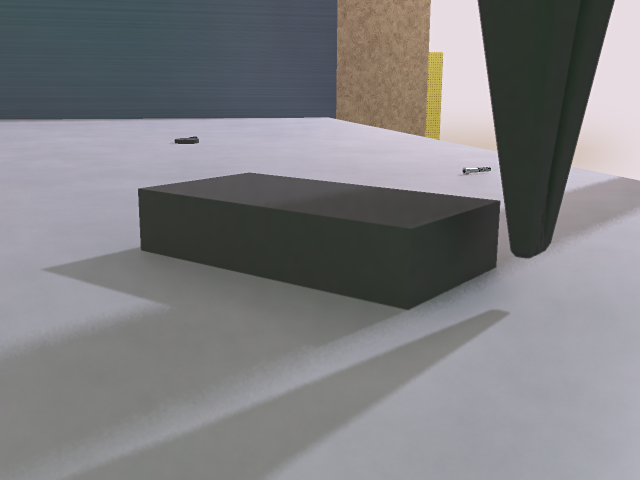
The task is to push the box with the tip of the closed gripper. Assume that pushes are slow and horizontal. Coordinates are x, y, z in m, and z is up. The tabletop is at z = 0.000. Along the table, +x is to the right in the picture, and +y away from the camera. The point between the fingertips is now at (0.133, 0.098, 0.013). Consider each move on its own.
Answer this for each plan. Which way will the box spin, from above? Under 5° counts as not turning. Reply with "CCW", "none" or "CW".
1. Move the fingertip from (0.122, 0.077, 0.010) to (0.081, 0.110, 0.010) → CW
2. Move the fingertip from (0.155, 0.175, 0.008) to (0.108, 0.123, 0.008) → CW
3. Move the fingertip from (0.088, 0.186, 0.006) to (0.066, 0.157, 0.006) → CCW
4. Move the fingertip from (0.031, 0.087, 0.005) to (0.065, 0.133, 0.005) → none
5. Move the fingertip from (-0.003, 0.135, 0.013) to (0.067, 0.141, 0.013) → CW
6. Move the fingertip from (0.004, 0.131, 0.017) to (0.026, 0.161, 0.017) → CW
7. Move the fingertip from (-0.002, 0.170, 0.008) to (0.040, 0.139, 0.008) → CCW
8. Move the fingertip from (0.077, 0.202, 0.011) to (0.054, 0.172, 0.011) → CCW
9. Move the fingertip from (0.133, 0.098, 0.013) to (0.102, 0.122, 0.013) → none
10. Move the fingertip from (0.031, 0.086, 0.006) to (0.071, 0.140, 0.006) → none
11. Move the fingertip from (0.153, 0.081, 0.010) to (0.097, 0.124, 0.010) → none
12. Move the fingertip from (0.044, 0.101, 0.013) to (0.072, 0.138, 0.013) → none
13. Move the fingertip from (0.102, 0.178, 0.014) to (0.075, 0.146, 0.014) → none
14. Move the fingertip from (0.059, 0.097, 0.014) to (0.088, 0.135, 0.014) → CCW
